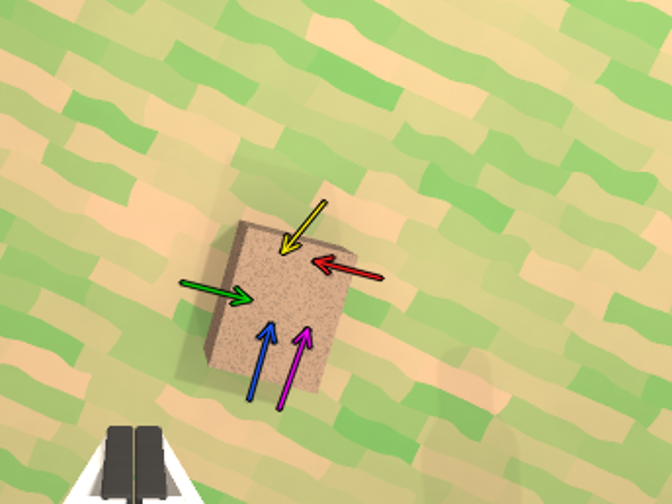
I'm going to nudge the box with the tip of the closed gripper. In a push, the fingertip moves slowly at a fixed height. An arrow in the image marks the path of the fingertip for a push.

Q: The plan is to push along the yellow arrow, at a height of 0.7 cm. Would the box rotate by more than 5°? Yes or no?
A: Yes
